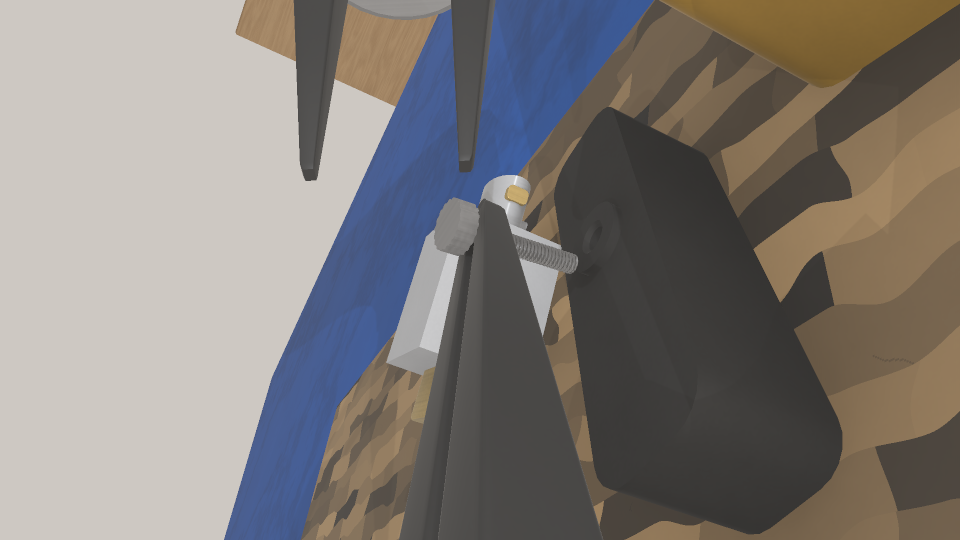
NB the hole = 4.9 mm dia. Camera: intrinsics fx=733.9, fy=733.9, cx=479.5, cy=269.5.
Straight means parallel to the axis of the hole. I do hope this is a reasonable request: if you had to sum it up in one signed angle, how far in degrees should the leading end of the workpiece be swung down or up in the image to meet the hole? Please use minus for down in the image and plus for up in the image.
-4°

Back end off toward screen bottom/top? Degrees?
Toward screen bottom, 4°

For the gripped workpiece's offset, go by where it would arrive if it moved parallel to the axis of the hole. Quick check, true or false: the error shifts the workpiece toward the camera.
False

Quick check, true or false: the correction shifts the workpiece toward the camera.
True

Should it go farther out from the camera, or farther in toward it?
Farther in toward the camera, 2 mm.

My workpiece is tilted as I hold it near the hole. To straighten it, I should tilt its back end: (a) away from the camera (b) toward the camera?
a

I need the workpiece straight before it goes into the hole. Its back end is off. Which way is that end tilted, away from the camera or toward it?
Toward the camera.

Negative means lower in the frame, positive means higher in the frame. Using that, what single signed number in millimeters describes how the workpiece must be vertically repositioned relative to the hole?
+6 mm

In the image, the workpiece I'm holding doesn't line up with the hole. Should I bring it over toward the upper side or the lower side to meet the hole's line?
upper
